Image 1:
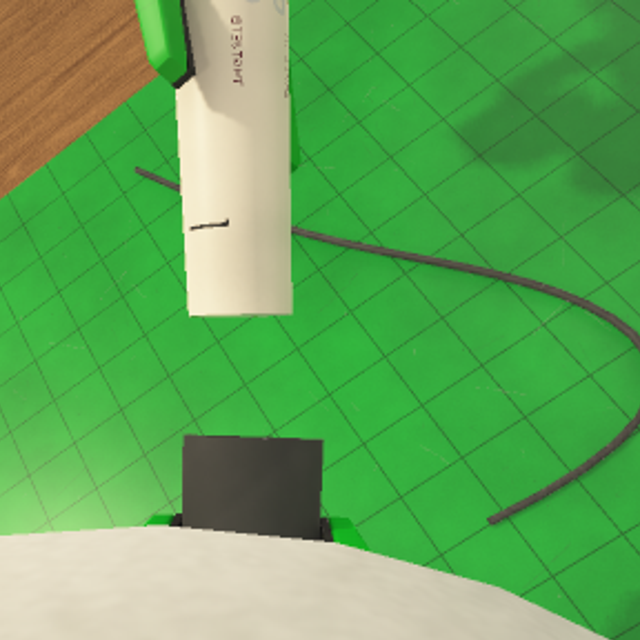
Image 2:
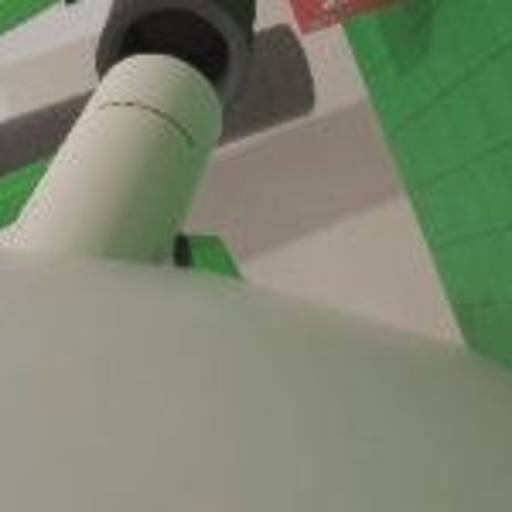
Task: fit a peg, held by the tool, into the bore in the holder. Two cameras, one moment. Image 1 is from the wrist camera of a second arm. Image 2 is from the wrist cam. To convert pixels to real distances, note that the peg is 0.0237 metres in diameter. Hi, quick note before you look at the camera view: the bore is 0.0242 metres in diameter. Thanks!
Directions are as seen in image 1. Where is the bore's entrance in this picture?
(253, 437)
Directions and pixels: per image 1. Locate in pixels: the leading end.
(240, 315)
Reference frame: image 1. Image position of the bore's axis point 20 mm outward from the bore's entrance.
(256, 348)
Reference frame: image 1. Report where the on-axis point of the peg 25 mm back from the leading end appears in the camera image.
(236, 194)
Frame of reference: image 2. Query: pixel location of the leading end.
(159, 112)
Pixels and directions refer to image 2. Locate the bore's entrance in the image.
(172, 67)
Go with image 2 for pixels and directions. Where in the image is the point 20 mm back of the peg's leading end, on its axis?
(128, 173)
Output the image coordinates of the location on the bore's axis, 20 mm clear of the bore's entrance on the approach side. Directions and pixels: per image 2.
(162, 114)
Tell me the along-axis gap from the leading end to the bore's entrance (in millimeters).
28
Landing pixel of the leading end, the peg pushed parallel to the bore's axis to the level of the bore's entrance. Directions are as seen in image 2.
(173, 46)
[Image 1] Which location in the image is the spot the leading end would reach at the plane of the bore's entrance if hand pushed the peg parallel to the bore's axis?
(237, 436)
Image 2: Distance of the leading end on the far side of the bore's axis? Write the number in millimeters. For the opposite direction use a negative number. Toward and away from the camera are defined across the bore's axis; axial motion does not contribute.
-5
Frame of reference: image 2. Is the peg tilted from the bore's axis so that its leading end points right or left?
Right
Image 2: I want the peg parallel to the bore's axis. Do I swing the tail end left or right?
Right
